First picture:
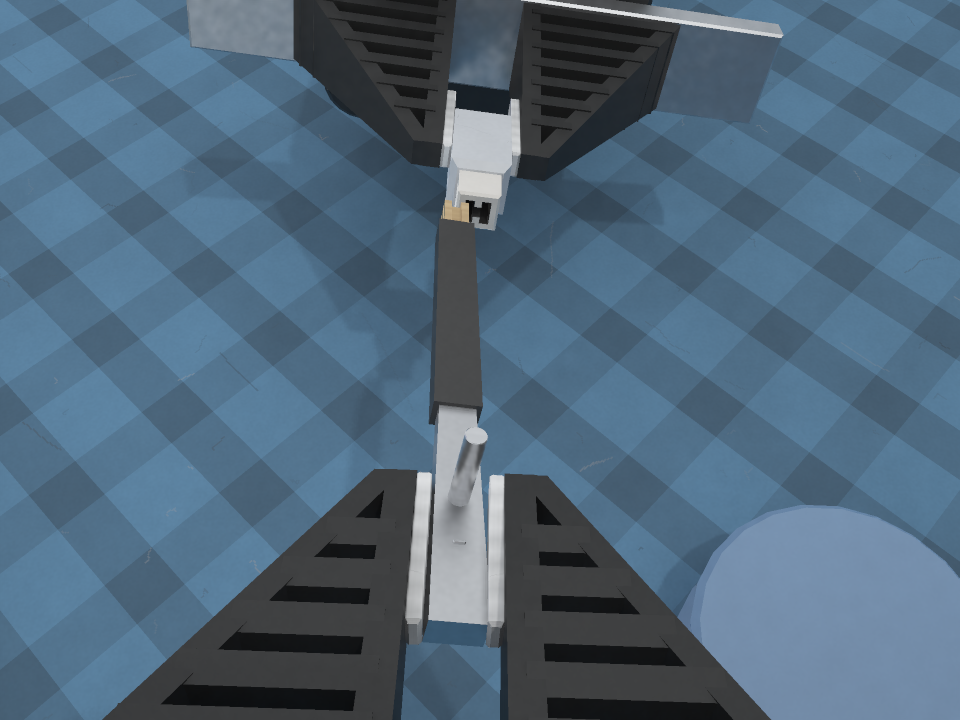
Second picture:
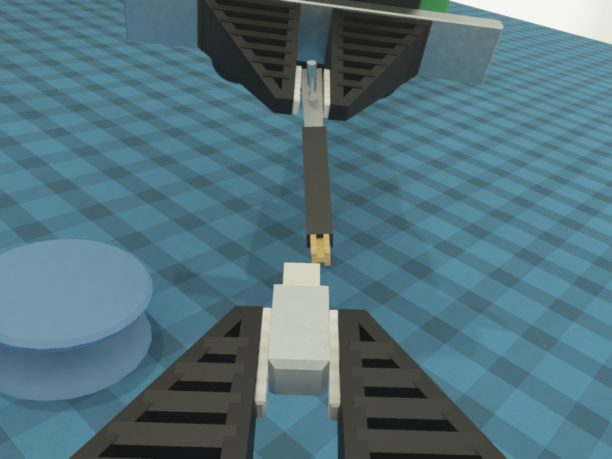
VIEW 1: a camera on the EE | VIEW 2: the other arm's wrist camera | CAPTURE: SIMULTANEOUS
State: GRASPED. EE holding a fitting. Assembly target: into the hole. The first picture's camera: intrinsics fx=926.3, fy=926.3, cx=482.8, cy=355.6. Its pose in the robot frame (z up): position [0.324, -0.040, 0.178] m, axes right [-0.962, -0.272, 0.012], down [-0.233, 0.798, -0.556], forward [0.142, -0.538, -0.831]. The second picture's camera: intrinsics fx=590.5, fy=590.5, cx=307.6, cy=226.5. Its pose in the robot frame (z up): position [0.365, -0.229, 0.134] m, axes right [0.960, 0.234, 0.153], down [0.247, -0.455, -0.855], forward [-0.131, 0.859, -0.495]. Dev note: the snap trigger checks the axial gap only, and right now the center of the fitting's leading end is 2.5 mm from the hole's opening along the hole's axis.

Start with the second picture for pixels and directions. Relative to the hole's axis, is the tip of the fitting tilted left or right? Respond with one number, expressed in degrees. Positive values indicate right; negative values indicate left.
+2

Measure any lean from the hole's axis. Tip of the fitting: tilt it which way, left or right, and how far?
2° to the left

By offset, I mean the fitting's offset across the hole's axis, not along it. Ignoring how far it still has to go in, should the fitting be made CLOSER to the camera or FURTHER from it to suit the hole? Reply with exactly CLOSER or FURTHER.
FURTHER

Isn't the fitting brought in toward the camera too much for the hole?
Yes

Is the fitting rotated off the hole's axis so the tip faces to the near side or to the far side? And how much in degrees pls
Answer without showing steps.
0 degrees
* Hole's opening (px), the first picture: (476, 212)
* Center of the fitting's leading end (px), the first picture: (454, 210)
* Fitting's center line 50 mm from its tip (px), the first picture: (455, 461)
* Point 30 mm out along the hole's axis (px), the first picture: (472, 341)
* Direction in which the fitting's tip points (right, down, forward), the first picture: [-0.02, -0.69, 0.73]
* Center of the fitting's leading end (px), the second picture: (320, 259)
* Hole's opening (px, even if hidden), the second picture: (301, 273)
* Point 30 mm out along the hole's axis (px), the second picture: (304, 177)
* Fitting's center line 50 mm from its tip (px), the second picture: (313, 117)
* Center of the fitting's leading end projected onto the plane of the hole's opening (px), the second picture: (320, 269)
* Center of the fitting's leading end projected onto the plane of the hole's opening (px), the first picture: (455, 201)
